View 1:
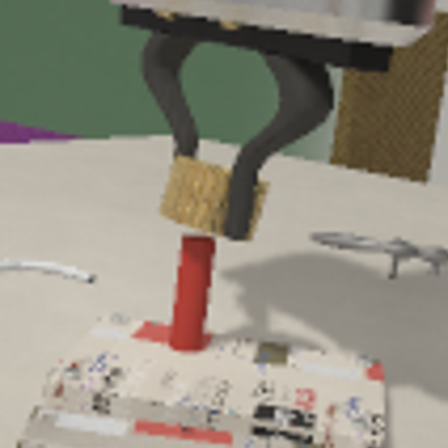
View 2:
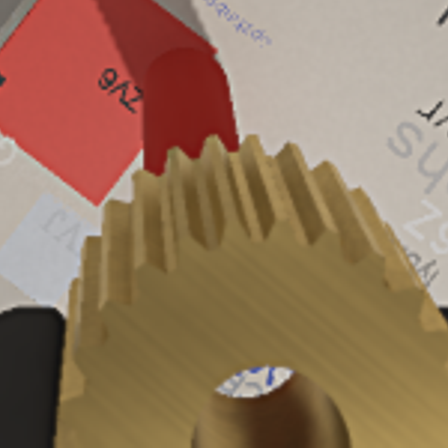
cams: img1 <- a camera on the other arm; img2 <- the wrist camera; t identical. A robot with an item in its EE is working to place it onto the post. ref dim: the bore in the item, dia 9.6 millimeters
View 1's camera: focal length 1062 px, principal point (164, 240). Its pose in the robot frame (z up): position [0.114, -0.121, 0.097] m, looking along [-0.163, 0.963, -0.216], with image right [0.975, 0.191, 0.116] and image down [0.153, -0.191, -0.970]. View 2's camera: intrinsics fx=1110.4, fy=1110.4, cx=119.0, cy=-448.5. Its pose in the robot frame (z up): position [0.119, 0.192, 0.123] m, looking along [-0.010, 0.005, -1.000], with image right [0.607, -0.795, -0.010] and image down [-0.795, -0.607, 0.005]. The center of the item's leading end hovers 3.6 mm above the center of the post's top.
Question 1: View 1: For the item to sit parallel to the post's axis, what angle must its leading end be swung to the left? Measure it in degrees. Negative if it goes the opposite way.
-9.7
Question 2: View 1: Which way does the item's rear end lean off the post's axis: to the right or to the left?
Right
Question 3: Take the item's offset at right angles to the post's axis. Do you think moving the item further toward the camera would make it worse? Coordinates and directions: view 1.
Yes
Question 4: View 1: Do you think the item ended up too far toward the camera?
Yes
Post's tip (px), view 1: (199, 237)
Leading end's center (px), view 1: (205, 226)
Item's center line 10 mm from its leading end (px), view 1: (216, 190)
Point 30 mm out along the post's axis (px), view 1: (213, 125)
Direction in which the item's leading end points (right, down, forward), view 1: [-0.29, 0.95, 0.13]
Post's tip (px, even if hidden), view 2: (205, 289)
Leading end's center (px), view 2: (242, 323)
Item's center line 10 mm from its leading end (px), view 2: (259, 401)
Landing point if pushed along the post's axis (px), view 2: (237, 290)
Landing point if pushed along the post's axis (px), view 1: (203, 240)
